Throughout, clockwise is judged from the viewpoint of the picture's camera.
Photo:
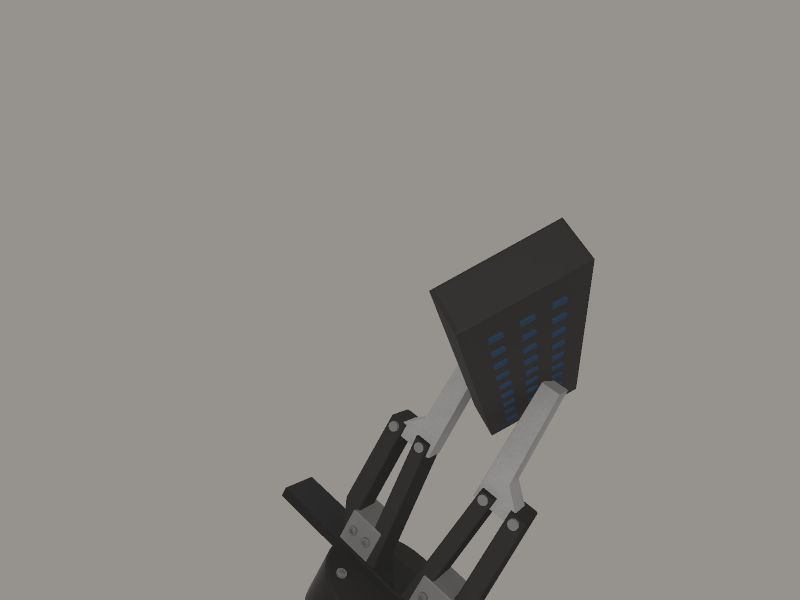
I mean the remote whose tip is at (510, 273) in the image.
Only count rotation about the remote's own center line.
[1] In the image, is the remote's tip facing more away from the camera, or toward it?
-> toward
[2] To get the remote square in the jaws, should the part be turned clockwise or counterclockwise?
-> counterclockwise
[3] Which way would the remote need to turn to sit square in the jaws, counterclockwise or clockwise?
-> counterclockwise
